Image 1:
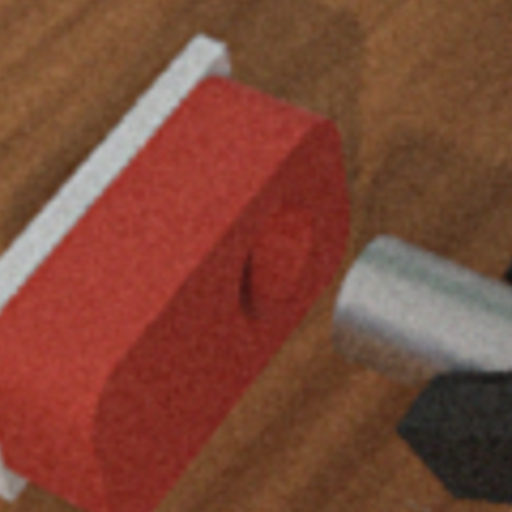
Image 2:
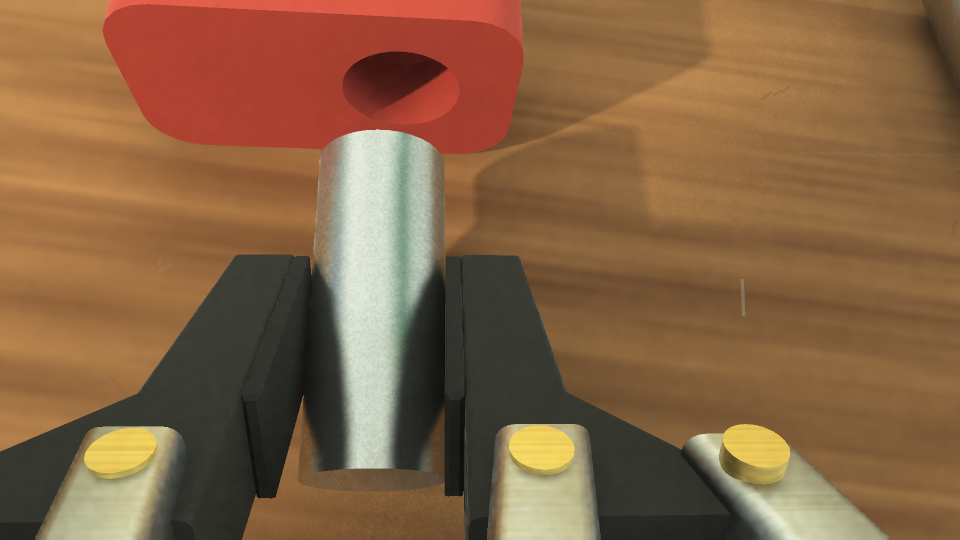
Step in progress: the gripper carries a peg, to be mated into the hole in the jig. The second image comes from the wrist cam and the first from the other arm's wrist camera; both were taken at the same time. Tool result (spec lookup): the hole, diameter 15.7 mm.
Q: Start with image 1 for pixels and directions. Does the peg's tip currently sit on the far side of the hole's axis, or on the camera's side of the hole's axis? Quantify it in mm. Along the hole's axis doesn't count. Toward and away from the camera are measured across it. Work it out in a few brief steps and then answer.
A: Image 1: tip at (365, 295), hole at (276, 260)
Image 2: tip at (382, 165), hole at (401, 90)
Let g be the gap along the axis, d the offset away from image 1's camera, and s the offset downward in image 1
s ≈ -0.5 mm
In image 1 it looks 11.2 mm out along the axis: 0.91 g + 0.41 d = 11.2
In image 2 it looks -2.0 mm across the axis (right is positive): 0.55 d - 0.83 s = -2.0
Solving: g = 14.3 mm, d = -4.4 mm
So: camera's side, 4.4 mm
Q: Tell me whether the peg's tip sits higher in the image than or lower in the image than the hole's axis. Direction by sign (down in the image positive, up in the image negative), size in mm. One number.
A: -0.5
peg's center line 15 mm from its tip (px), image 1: (479, 345)
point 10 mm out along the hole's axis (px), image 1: (346, 291)
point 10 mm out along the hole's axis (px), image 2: (399, 153)
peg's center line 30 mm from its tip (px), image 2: (375, 406)
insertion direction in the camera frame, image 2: [-0.02, -0.91, 0.41]
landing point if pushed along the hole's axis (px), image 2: (386, 71)
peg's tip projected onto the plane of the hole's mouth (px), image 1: (263, 250)
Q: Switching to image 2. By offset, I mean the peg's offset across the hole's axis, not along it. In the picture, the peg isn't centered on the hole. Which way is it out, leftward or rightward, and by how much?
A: Leftward, 2.0 mm
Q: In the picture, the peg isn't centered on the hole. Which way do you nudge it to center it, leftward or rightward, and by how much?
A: Rightward, 2.0 mm
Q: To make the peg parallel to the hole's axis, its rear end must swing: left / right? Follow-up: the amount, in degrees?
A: 0°
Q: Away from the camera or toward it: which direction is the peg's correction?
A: Away from the camera.
